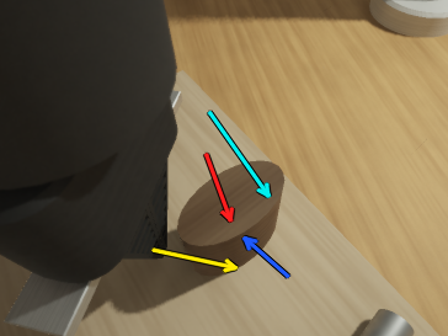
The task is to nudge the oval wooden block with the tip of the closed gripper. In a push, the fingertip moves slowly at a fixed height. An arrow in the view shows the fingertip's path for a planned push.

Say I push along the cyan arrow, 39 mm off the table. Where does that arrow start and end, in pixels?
From [209, 112] to [268, 195]

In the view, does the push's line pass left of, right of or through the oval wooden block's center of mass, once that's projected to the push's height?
Right of it

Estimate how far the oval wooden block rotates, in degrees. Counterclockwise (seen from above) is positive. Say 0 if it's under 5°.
-41
